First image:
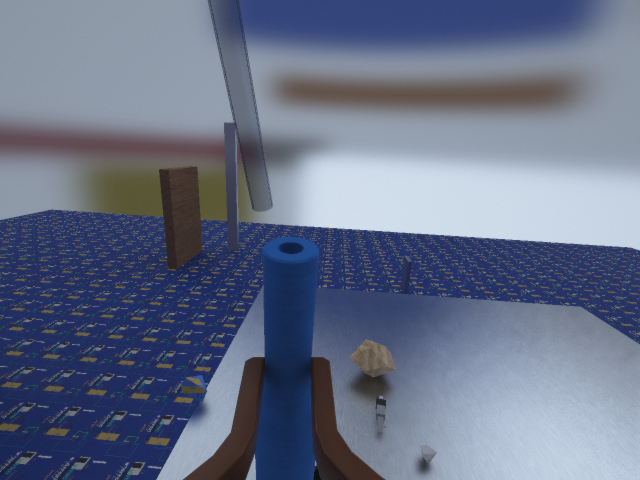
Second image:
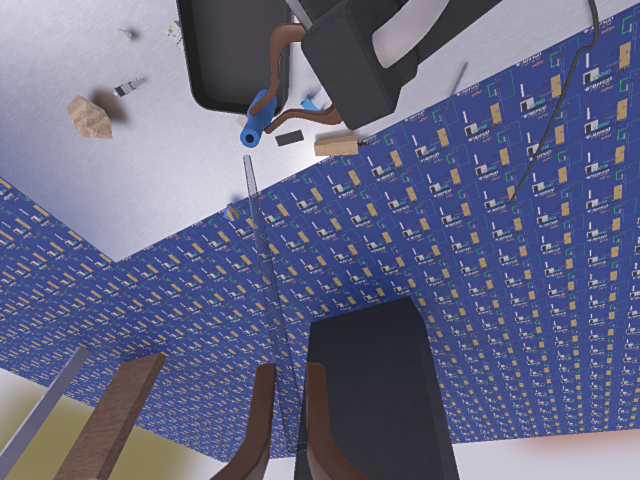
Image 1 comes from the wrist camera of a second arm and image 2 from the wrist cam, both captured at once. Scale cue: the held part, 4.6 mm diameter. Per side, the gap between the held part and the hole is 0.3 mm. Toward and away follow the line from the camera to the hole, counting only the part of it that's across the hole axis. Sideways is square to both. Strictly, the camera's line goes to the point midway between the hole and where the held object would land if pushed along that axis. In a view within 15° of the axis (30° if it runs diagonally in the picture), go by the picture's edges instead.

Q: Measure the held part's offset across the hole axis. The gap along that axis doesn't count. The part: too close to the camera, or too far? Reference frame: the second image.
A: Too far
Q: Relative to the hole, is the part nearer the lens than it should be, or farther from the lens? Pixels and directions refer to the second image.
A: Farther
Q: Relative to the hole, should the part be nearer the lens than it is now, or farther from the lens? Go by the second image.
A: Nearer
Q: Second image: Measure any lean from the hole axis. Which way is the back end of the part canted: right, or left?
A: It's canted right.
